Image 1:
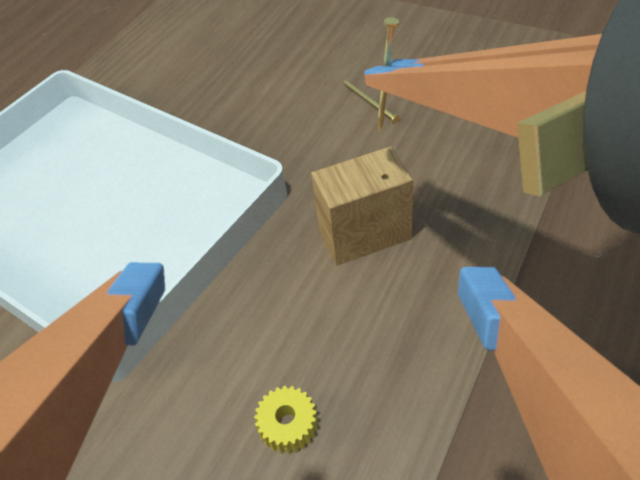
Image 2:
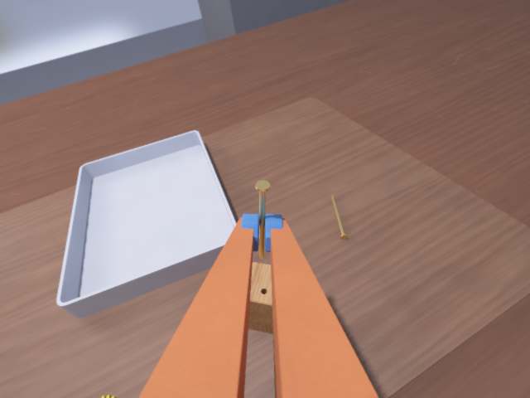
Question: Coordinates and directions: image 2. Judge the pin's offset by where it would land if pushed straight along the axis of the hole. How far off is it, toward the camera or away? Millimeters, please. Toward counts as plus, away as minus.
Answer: -5.5 mm
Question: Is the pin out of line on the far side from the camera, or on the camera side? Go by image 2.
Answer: On the far side from the camera, 5.5 mm.
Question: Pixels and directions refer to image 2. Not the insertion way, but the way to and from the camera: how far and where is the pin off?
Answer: 5.5 mm too far from the camera
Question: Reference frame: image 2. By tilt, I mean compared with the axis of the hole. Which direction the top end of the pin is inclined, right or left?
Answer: It is inclined to the right.
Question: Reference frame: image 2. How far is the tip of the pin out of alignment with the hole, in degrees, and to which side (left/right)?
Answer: 8 degrees, left
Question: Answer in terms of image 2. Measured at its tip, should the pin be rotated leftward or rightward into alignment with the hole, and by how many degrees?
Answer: Rightward, 8°
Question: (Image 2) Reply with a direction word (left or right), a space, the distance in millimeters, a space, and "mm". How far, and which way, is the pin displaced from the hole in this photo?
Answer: right 3.3 mm
